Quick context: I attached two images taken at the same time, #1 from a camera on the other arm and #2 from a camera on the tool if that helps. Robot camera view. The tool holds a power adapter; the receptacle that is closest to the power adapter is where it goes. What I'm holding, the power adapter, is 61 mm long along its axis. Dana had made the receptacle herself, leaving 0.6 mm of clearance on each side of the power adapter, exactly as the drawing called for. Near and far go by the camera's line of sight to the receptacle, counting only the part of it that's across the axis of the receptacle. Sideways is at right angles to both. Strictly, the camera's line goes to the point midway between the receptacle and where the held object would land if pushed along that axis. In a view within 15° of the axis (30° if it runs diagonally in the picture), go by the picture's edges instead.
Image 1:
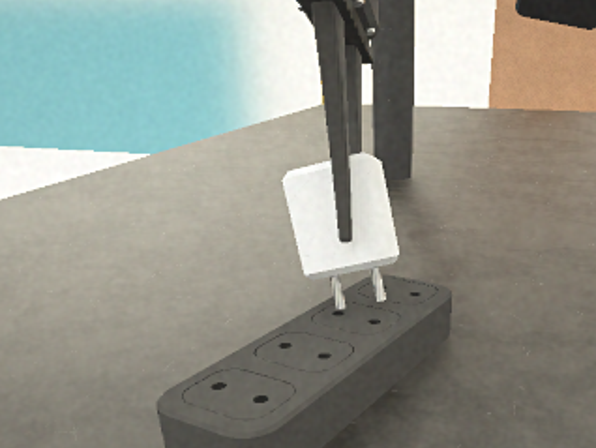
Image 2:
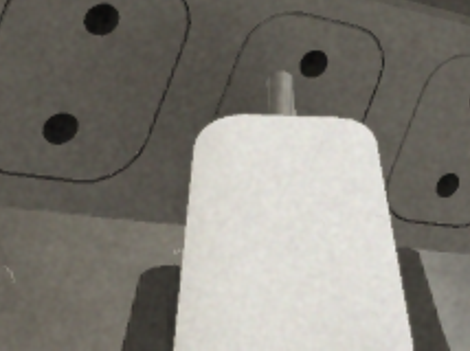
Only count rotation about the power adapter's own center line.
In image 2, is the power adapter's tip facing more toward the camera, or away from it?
away
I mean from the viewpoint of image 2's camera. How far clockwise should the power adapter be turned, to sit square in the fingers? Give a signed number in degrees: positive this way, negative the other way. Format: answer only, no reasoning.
-7
